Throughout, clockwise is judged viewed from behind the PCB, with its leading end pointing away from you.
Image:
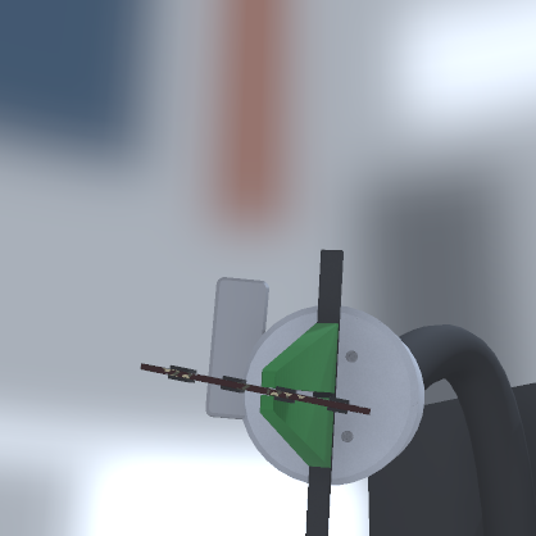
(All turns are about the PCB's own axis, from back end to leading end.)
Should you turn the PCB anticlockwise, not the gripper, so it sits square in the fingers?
no
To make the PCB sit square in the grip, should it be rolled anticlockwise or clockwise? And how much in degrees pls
8 deg clockwise
